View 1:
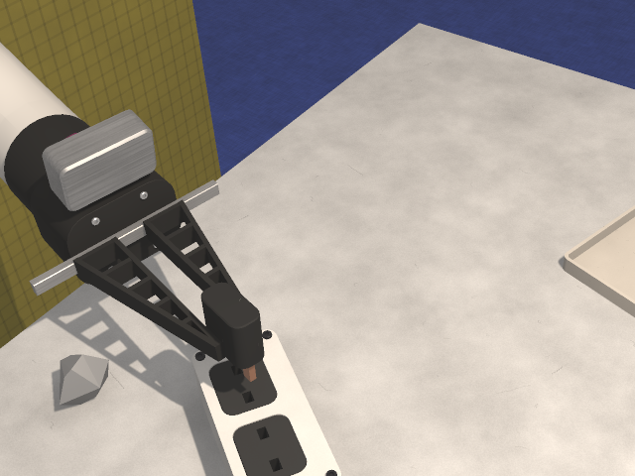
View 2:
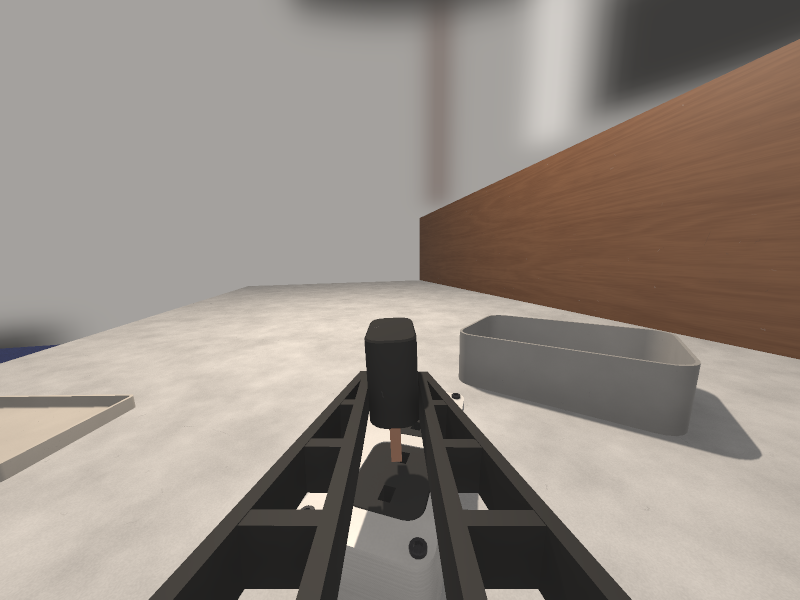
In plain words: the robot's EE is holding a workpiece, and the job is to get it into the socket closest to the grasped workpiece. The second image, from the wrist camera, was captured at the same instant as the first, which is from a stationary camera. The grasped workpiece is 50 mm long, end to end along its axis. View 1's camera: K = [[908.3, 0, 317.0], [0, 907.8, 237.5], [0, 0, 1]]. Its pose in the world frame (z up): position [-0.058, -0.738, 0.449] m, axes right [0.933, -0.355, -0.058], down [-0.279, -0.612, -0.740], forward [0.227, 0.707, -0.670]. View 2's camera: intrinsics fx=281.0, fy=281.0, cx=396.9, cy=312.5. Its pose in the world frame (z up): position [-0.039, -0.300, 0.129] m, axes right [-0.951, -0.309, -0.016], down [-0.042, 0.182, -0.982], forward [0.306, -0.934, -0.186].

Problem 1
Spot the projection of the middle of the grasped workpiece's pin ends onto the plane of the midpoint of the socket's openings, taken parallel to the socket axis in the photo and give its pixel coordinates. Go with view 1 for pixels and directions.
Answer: (242, 384)
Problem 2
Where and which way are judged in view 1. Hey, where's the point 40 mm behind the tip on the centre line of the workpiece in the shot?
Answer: (231, 316)
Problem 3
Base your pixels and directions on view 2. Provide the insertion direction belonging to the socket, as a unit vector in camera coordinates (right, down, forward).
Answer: [0.02, 0.98, 0.19]
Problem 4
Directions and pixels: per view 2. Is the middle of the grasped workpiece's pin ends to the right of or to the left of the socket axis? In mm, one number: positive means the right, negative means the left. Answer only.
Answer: 0.8
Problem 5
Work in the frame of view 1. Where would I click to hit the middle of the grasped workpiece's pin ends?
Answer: (238, 366)
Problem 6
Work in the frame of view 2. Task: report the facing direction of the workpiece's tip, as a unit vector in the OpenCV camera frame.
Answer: [0.05, 0.98, 0.19]
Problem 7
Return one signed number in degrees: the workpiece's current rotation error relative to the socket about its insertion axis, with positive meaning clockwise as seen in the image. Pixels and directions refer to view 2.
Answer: -18.5
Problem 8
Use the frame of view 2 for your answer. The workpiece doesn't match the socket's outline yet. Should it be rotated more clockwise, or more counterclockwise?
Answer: It should be rotated more clockwise.
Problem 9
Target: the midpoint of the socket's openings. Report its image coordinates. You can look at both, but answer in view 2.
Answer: (395, 473)
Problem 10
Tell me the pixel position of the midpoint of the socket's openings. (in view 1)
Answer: (242, 383)
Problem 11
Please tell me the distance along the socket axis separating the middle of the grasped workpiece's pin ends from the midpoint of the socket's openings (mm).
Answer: 16.4 mm
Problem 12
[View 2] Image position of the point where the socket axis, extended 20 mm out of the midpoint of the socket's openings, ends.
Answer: (394, 432)
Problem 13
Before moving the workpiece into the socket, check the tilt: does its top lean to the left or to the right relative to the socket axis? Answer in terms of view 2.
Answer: Left
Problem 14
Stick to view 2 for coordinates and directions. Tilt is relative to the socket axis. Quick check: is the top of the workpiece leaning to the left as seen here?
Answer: Yes.
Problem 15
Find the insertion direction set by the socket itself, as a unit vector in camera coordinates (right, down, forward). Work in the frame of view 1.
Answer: [0.06, 0.74, 0.67]
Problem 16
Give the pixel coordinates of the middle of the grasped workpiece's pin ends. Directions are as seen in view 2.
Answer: (396, 439)
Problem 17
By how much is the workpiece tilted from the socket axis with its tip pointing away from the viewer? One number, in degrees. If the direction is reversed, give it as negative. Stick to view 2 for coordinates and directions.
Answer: 0.5
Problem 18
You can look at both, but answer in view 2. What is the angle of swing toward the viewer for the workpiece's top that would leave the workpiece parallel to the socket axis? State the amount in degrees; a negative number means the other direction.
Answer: -0.5
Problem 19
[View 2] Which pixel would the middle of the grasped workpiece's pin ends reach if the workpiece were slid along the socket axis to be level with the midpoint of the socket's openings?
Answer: (397, 472)
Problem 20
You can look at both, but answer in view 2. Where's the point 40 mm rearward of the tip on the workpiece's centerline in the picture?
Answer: (391, 350)
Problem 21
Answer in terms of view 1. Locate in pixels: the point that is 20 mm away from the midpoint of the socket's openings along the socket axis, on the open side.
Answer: (238, 360)
